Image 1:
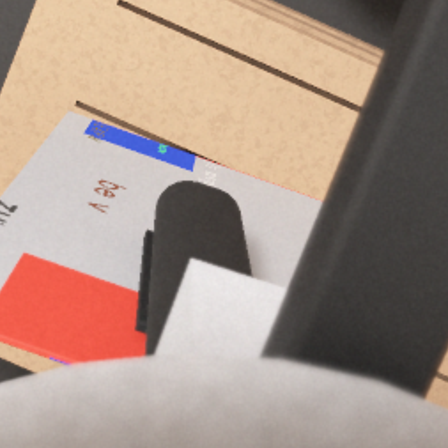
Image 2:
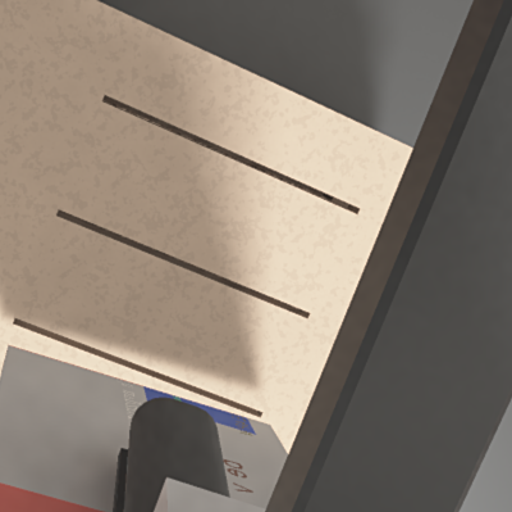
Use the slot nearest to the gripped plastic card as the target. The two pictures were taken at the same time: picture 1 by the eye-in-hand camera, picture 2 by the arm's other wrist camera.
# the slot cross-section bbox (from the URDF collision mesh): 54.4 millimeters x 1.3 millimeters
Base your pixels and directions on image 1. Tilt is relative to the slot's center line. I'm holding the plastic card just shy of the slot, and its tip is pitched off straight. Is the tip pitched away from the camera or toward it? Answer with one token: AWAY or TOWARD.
TOWARD
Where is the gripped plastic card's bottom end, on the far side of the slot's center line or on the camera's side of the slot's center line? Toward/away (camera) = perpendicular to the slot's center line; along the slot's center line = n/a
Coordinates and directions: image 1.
Camera's side
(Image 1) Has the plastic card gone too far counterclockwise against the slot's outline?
Yes
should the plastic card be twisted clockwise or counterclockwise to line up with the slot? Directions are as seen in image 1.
clockwise
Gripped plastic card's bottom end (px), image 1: (195, 157)
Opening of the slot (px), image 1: (196, 156)
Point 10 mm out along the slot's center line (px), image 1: (192, 169)
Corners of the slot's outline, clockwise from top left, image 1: (81, 102), (312, 204), (309, 209), (79, 107)
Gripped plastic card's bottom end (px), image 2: (142, 387)
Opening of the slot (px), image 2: (141, 369)
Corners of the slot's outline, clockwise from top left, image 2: (19, 319), (258, 410), (256, 416), (17, 325)
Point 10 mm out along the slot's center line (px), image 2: (146, 385)
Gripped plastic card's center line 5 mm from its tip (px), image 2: (143, 395)
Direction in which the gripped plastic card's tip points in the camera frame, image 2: [-0.11, -0.25, 0.96]
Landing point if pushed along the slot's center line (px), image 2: (139, 376)
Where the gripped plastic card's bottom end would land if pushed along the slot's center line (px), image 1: (198, 149)
